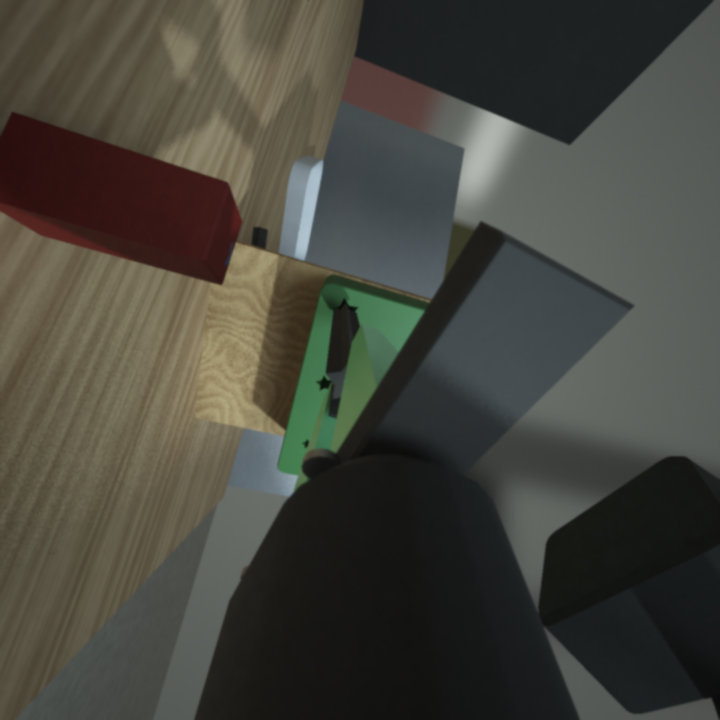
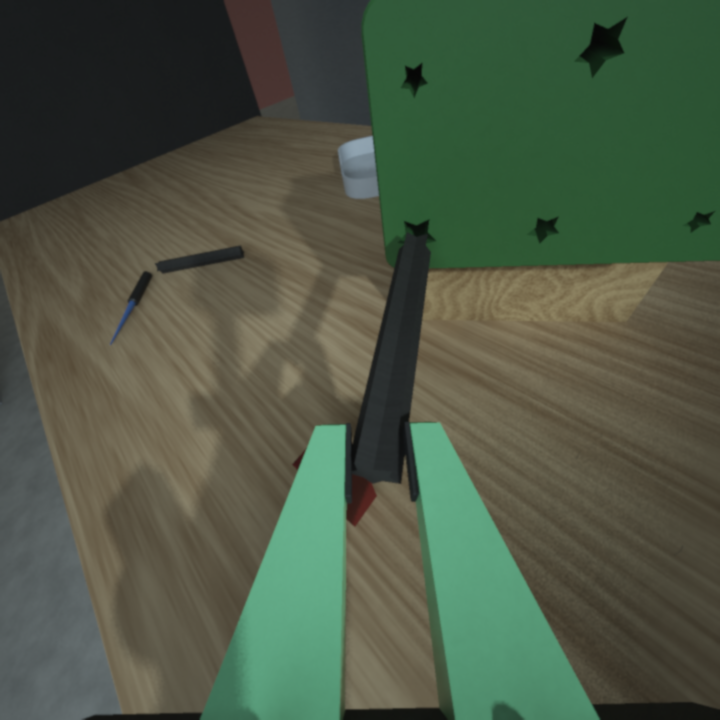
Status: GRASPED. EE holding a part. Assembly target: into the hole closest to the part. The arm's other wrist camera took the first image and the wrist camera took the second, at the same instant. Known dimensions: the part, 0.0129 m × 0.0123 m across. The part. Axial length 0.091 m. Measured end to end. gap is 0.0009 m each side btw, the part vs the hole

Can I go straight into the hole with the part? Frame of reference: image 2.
No. Twist the part 8° anticlockwise, as seen from its tail end. Then push it straight in.
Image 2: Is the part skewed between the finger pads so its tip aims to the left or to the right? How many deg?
13° right
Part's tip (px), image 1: [344, 315]
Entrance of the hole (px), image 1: [344, 312]
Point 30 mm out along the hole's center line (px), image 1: [345, 326]
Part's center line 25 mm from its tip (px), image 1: [345, 325]
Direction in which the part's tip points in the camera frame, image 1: [-0.06, -0.34, 0.94]
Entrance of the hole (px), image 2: [416, 236]
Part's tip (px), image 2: [415, 245]
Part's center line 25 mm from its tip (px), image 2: [408, 285]
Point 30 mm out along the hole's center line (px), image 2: [410, 281]
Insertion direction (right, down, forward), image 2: [0.18, -0.78, 0.60]
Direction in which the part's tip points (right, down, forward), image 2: [0.21, -0.78, 0.59]
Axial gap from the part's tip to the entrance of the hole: 7.0 mm
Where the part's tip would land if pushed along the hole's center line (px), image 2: [416, 236]
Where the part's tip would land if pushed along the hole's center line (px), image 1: [344, 312]
